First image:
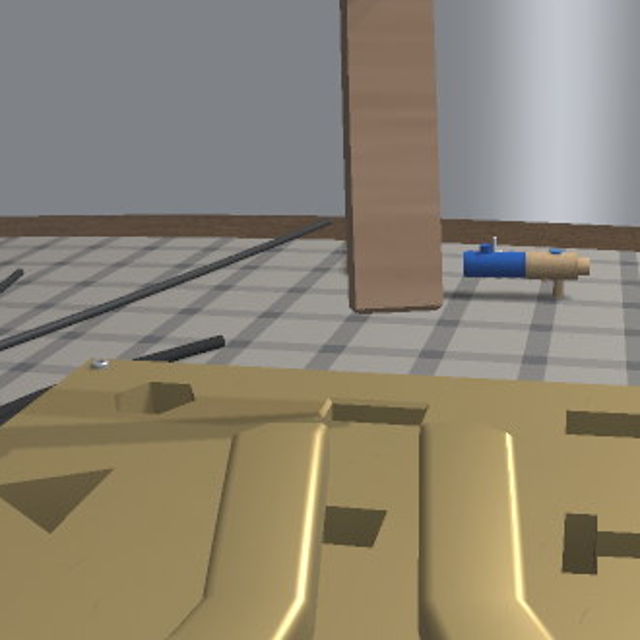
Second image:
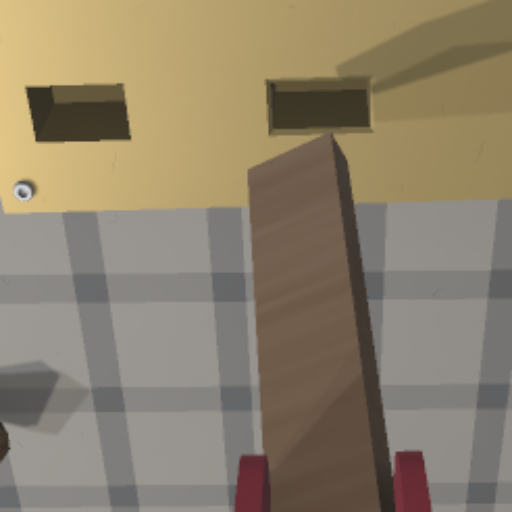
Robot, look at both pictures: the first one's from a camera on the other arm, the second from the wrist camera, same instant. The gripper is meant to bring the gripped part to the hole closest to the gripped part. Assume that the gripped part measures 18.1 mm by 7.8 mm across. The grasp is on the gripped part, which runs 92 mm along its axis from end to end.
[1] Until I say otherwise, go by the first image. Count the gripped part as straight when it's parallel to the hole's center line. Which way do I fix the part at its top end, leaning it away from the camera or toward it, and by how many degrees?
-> Toward the camera, 14°
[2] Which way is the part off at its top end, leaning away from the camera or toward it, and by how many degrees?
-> Away from the camera, 14°
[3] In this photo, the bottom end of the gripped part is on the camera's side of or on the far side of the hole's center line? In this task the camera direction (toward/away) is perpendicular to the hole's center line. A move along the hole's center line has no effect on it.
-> far side
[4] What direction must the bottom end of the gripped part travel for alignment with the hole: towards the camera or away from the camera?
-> towards
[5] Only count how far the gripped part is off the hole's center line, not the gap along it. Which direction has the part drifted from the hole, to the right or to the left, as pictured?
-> It has drifted to the right.
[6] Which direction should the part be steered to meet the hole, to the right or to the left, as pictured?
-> It should be steered to the left.
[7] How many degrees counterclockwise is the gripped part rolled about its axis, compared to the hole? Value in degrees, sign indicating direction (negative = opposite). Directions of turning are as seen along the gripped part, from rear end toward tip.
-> +25
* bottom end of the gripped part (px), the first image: x=395, y=311
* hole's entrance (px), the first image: x=372, y=411
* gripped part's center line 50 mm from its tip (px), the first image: x=388, y=70
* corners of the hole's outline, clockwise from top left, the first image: x=331, y=399, x=424, y=404, x=416, y=423, x=319, y=418
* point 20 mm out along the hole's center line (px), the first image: x=370, y=321
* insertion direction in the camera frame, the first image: [0.01, 0.94, 0.35]
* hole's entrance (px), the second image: x=321, y=106
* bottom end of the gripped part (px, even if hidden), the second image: x=297, y=161
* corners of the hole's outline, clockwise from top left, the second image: x=270, y=83, x=370, y=80, x=370, y=128, x=273, y=131
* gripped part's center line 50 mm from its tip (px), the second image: x=315, y=347
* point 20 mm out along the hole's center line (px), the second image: x=321, y=145
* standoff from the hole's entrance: 21.6 mm
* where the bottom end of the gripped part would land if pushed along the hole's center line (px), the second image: x=297, y=117
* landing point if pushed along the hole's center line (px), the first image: x=397, y=408
